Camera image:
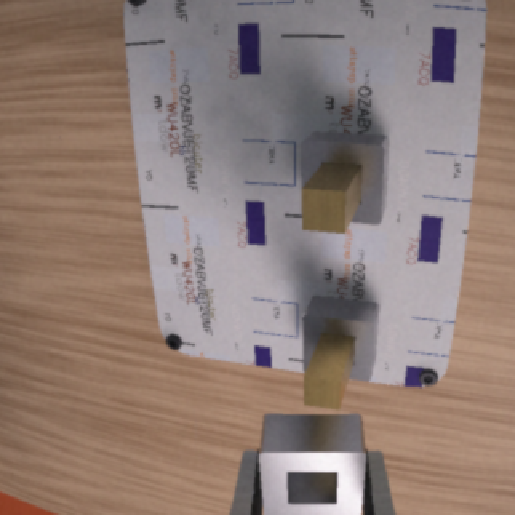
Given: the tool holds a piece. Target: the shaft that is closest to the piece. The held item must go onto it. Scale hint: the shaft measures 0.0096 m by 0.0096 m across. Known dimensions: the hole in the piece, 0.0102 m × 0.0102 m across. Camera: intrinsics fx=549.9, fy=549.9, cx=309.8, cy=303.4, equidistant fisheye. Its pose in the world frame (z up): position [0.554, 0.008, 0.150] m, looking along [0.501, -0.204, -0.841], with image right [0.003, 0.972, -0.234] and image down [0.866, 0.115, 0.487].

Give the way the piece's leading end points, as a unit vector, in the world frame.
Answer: [0.01, -0.23, -0.97]
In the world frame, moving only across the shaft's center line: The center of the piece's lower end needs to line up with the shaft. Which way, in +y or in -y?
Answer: -y
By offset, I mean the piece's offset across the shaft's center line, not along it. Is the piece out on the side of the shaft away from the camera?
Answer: No
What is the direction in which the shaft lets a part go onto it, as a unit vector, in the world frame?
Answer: [0.00, 0.00, -1.00]
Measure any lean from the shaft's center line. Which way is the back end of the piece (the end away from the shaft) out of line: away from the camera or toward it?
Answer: Toward it
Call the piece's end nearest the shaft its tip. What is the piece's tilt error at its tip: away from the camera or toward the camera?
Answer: The tip is off by 4° away from the camera.
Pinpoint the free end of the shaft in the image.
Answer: [321, 393]
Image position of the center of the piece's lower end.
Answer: [312, 448]
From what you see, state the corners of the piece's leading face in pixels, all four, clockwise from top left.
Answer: [262, 412], [362, 412], [357, 479], [267, 479]
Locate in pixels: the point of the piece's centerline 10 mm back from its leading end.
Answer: [312, 482]
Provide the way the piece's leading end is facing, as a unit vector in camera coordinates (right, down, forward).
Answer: [0.00, -0.49, 0.87]
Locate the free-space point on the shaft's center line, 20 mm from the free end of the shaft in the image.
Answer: [302, 446]
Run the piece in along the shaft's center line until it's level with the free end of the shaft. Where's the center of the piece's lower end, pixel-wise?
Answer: [335, 381]
